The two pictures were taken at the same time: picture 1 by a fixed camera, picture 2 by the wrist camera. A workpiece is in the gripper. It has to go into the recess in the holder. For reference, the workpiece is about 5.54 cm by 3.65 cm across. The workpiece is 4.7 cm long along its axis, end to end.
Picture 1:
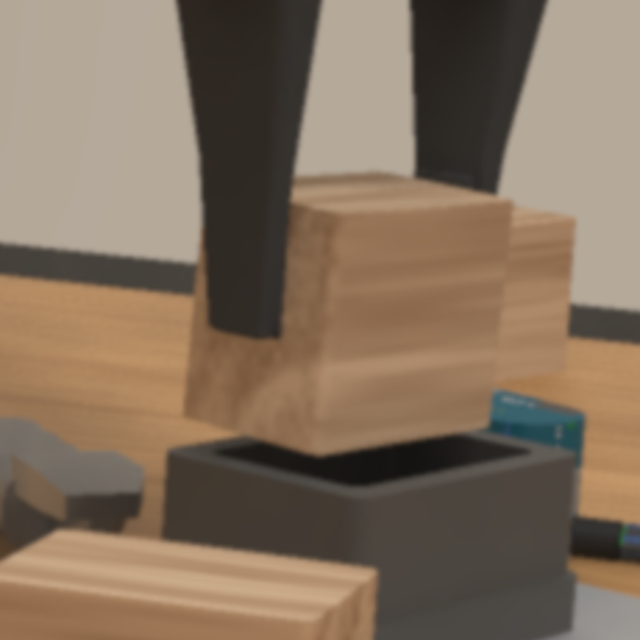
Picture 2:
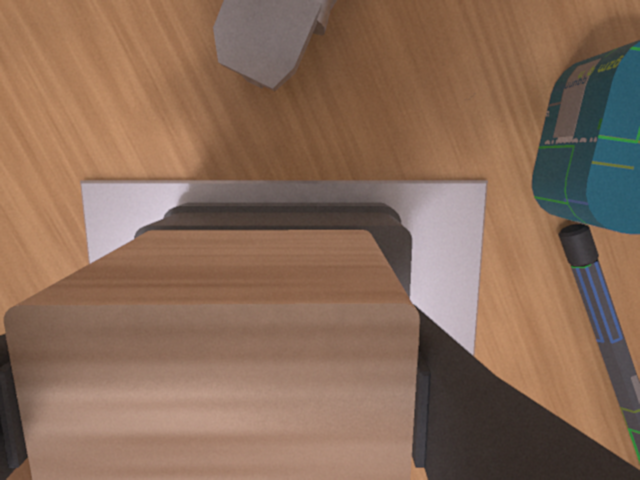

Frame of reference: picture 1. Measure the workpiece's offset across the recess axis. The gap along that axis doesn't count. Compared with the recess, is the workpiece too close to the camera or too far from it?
Too far

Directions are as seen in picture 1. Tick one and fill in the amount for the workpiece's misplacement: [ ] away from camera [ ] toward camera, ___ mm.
Away from camera, 2.5 mm

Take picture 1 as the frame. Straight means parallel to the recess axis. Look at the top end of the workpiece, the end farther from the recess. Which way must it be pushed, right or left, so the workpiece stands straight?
Left

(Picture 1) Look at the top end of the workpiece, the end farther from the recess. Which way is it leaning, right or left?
Right

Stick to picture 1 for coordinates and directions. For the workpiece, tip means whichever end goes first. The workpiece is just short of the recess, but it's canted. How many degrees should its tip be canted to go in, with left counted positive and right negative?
-2°

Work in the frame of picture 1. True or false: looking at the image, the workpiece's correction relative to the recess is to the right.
True

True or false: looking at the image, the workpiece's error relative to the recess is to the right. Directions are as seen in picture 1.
False

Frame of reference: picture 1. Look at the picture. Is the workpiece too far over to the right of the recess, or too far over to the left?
left
